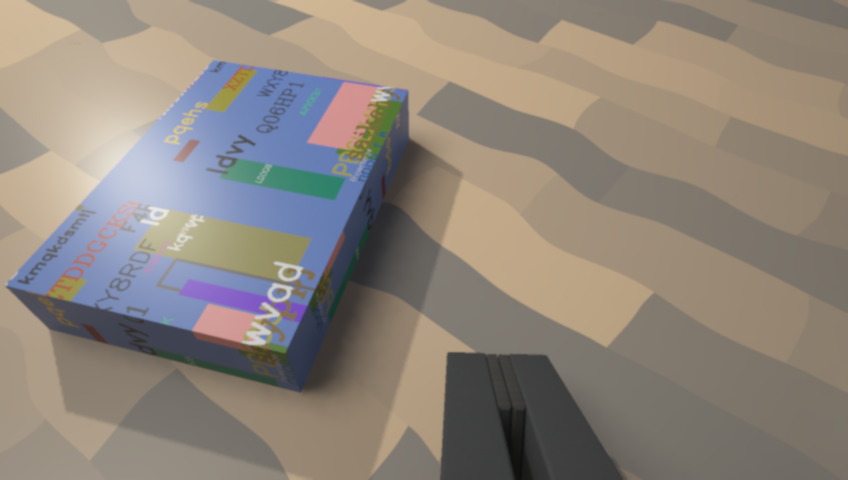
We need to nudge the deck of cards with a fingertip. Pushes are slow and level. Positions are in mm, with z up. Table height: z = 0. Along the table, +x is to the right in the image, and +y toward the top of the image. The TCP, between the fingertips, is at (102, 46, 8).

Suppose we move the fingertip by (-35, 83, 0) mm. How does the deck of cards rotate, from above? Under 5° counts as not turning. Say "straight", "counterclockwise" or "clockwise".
counterclockwise

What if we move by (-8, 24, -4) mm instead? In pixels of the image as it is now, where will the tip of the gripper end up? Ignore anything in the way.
(451, 304)

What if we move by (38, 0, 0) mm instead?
(673, 388)

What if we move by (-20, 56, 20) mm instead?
(406, 145)

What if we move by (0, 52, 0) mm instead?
(479, 209)
